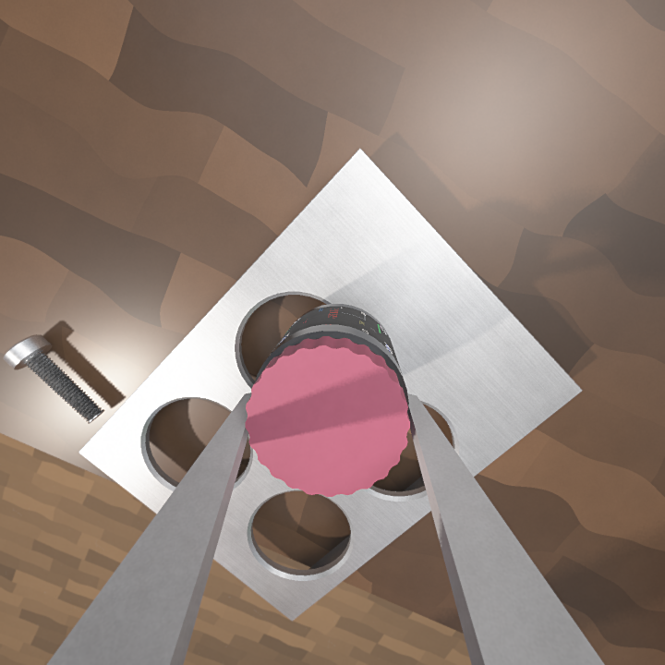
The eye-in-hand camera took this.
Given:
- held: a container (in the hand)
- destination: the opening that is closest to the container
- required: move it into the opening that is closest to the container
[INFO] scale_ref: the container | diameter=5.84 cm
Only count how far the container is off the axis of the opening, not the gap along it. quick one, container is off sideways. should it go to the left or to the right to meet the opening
to the left
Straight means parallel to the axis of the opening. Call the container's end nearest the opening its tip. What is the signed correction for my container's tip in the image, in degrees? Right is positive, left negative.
-2°
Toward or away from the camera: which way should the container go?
Away from the camera
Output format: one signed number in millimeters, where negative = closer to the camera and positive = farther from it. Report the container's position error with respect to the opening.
-6
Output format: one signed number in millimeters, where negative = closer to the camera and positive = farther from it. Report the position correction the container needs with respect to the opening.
6
